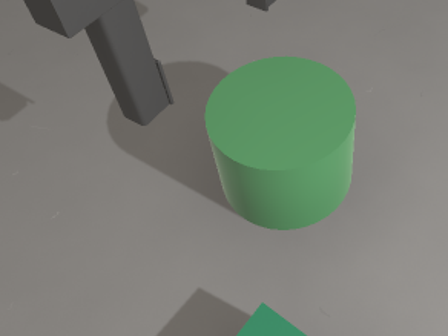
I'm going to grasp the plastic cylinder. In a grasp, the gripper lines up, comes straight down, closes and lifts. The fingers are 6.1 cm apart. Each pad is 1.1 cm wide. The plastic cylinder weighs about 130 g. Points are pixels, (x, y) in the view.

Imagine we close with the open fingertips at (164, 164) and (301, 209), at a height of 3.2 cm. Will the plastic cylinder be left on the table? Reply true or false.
true
